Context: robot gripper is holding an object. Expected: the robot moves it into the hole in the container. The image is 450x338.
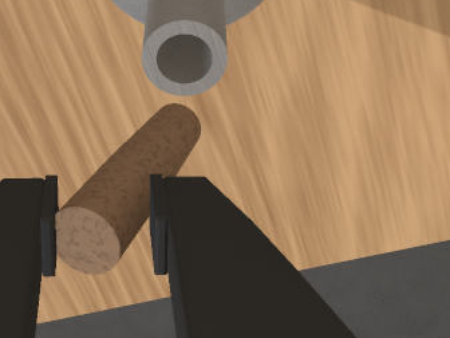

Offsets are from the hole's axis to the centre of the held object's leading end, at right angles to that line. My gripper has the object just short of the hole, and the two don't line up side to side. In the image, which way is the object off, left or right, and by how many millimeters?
Left, 1 mm
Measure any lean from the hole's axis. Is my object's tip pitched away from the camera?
Yes.
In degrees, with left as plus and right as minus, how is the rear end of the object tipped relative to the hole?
+19°
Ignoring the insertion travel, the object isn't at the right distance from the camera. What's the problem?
It's too far from the camera.
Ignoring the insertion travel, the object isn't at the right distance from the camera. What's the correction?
Bring it closer to the camera.
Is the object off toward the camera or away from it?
away
